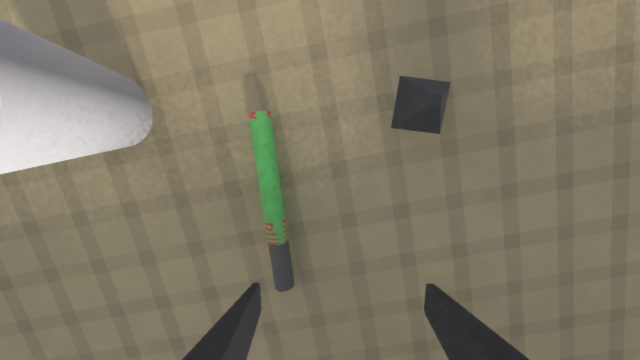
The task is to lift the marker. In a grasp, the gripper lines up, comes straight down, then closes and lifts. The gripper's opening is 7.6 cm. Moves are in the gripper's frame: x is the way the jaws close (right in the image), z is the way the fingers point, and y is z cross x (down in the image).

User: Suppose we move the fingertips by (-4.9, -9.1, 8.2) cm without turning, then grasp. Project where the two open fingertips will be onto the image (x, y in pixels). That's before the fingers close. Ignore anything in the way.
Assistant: (216, 111) and (320, 111)

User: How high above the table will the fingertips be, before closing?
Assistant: 0.7 cm

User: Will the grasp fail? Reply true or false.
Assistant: false
